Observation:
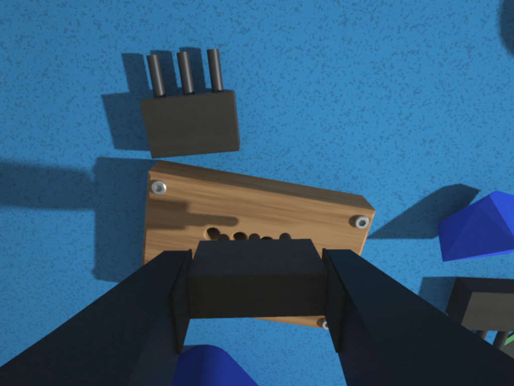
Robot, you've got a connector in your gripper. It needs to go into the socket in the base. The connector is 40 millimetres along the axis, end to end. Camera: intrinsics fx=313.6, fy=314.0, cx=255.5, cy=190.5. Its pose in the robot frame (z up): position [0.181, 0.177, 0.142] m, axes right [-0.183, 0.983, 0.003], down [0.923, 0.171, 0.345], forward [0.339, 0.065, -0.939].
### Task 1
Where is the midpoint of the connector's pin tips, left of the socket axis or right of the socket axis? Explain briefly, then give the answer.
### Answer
Leading end at (254, 238), socket at (239, 239)
Gap along the axis ≈ 13.9 mm
Pushed straight in, it lands at (254, 223)
Its miss has a component of 14.2 px right
Scale that way ≈ 2.3 px/mm
Offset = 14.2 / 2.3 = 6.2 mm
Final answer: Right
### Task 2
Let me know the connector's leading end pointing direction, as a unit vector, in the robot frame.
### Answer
[0.12, -0.01, -0.99]
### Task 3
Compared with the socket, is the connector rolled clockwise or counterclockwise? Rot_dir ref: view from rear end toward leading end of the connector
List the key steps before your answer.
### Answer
Across its leading end, its midline runs from (217, 239) to (290, 238)
Matched to the socket, that would run from (218, 233) to (289, 244)
So it's rolled about 11° counterclockwise
Final answer: Counterclockwise
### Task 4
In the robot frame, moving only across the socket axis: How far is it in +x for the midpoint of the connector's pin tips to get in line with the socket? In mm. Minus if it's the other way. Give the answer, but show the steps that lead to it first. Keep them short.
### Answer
Move right ≈ -6.2 mm, along [-0.13, 0.99, 0.00]
Move away from the camera ≈ 8.1 mm, along [0.99, 0.13, 0.00]
x: -6.2 × -0.13 + 8.1 × 0.99 = 8.8 mm
Final answer: 8.8
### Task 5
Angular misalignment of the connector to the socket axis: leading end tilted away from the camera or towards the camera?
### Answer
Away
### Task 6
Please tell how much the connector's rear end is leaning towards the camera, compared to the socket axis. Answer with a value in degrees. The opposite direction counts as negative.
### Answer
7
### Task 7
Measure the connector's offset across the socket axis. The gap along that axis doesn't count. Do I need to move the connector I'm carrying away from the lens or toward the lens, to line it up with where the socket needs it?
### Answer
I need to move it away from the lens.
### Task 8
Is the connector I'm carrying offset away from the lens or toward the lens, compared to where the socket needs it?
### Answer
It's offset toward the lens.
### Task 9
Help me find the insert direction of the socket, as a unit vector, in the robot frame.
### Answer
[0.00, 0.00, -1.00]
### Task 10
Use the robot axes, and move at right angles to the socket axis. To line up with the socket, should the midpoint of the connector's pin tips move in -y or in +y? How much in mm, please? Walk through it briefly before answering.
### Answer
Move right ≈ -6.2 mm, along [-0.13, 0.99, 0.00]
Move away from the camera ≈ 8.1 mm, along [0.99, 0.13, 0.00]
y: -6.2 × 0.99 + 8.1 × 0.13 = -5.1 mm
Final answer: -y, 5.1 mm
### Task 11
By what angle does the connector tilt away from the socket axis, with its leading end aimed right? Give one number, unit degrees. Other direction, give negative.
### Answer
-1
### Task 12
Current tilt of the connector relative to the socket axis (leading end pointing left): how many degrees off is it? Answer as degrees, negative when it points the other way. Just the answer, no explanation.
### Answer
1
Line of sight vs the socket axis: 29°
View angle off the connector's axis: 22°
